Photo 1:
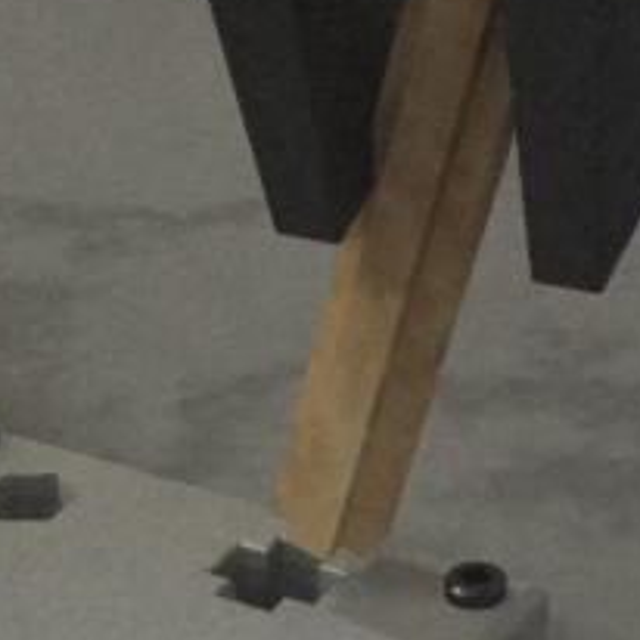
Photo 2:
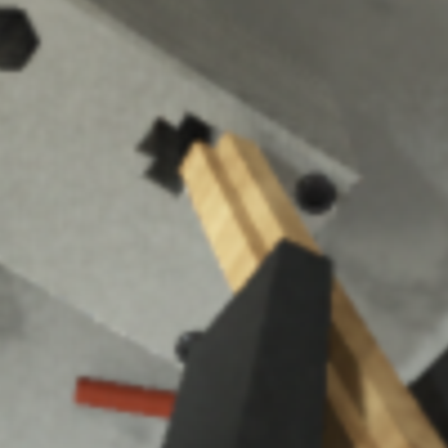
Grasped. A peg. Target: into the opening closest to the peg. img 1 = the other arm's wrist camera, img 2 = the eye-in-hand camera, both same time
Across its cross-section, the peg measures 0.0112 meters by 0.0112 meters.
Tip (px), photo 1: [328, 526]
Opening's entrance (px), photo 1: [275, 572]
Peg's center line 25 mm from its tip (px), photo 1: [389, 317]
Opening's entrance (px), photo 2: [183, 156]
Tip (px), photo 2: [220, 166]
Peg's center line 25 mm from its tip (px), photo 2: [272, 265]
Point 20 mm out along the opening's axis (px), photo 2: [179, 212]
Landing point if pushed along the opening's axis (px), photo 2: [220, 154]
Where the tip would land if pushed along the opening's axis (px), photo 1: [329, 567]
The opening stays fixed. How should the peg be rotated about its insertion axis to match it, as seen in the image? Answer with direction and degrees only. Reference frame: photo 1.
clockwise 5 degrees
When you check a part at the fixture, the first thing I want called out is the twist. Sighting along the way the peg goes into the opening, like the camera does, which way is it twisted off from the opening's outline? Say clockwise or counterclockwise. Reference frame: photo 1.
counterclockwise
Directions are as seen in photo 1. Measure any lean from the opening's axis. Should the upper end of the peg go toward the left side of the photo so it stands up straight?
Yes
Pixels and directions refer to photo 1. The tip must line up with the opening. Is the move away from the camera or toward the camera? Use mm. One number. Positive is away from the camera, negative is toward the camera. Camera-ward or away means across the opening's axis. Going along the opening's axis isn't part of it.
-0.5
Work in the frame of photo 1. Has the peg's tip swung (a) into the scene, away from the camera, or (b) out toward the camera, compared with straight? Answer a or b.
a
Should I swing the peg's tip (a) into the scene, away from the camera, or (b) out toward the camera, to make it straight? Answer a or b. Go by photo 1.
b
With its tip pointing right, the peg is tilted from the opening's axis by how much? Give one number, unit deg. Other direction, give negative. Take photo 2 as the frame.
-14
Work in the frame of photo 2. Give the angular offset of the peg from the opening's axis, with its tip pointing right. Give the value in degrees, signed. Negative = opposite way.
-14
